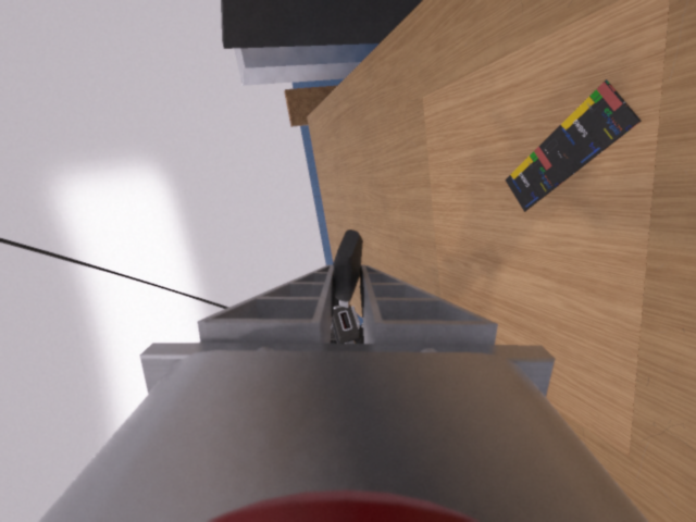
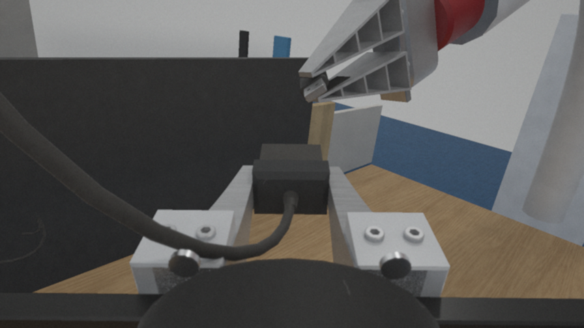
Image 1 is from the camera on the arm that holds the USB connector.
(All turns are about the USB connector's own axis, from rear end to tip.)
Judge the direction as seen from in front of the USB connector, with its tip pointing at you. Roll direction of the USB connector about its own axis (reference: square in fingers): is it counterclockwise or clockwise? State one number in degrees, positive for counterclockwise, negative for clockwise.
19
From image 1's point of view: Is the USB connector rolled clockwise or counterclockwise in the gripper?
Clockwise
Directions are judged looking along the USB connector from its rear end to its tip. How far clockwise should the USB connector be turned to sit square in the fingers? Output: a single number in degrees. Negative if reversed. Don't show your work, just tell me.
-19
